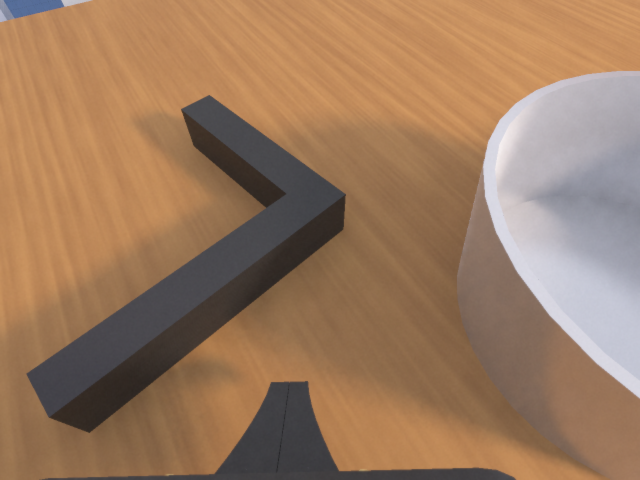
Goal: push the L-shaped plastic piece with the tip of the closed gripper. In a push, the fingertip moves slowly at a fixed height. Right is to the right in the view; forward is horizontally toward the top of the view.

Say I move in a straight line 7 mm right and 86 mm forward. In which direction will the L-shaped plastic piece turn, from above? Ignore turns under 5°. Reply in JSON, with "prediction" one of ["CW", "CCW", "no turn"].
{"prediction": "CCW"}
